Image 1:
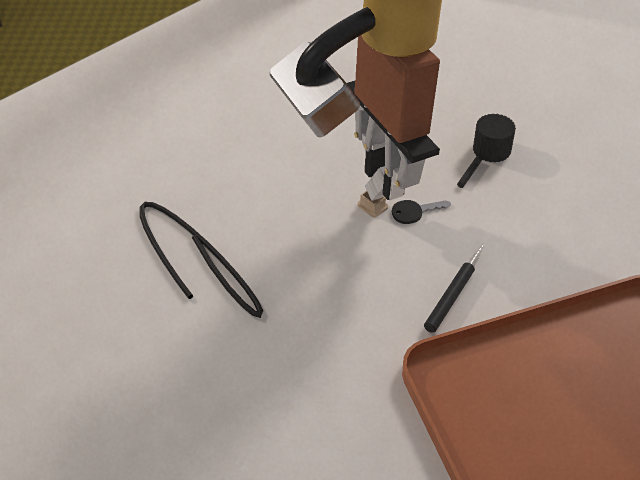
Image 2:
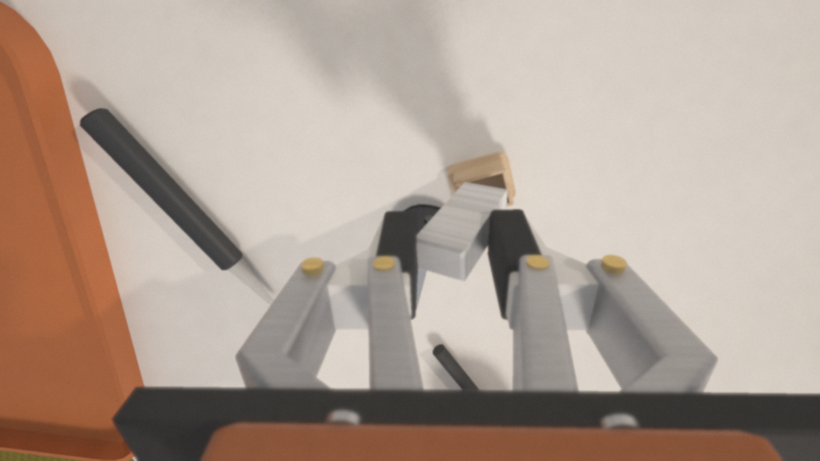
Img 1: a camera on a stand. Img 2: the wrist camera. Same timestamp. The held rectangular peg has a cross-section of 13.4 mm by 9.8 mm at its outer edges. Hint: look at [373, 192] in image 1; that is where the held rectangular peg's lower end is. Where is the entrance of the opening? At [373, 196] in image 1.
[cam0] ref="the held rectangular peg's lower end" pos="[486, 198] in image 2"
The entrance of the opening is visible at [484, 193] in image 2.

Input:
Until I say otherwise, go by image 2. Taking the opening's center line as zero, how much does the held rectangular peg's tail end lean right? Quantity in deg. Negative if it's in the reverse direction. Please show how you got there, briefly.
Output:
Tip at [486, 198]
30 mm back along its center line: [444, 253]
If it were straight, that would be at [498, 246]
The difference has a component of 55.1 px left
At about 4.07 px/mm, that's 55.1 / 4.07 = 13.5 mm
Its tail end leans asin(13.5 / 30) = 27° that way, so its tip points right
Final answer: -27
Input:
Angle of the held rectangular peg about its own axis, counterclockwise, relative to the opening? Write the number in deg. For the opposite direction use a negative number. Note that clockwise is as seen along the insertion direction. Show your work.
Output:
Across its tip, its midline runs from [467, 195] to [504, 202]
Matched to the opening, that would run from [468, 199] to [504, 197]
So it's rolled about 15° clockwise
Final answer: -15
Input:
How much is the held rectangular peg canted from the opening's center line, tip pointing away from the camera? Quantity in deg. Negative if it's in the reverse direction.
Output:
0
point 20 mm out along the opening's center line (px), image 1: [373, 177]
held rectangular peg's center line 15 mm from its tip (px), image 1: [379, 184]
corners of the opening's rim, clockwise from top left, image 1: [362, 194], [371, 188], [384, 197], [374, 203]
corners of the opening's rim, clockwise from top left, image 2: [458, 184], [502, 172], [509, 202], [466, 213]
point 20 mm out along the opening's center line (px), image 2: [491, 221]
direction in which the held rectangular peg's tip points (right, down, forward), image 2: [0.48, -0.52, 0.71]
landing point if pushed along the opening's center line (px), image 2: [484, 193]
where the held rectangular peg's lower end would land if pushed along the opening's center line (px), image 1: [373, 196]
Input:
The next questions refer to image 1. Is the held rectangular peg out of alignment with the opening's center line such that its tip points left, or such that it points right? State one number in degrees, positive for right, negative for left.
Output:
-19
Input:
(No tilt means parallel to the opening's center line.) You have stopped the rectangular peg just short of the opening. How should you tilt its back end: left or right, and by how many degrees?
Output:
Left, 19°
